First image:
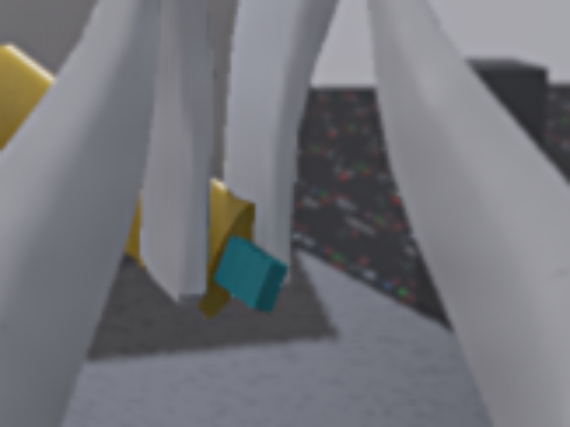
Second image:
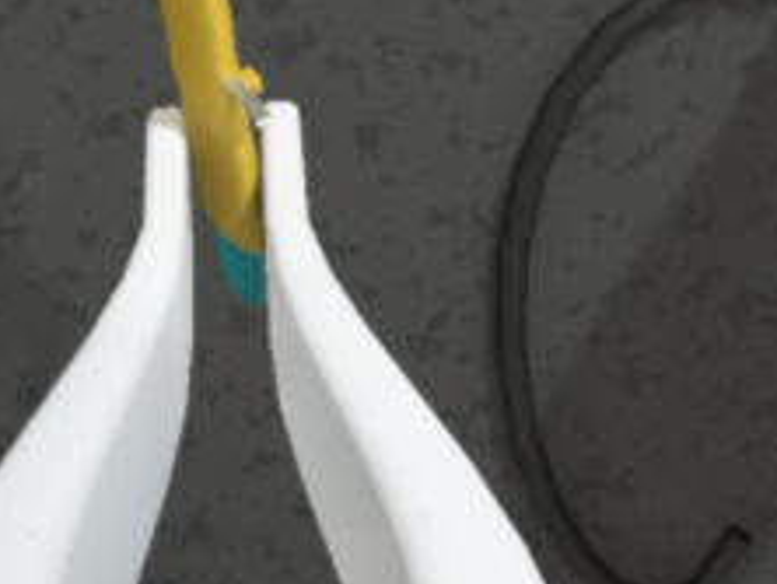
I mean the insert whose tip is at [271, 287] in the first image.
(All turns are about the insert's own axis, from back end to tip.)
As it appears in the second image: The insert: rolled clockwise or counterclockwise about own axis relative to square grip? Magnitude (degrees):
Counterclockwise, 21.9 degrees
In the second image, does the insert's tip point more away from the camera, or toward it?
Away
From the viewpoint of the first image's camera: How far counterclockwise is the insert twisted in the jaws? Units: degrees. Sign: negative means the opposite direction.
-21.9
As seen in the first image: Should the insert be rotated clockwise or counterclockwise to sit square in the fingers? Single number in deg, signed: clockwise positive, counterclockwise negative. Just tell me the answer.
-21.9
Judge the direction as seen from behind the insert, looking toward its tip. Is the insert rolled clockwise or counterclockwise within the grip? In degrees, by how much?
Counterclockwise, 21.9 degrees
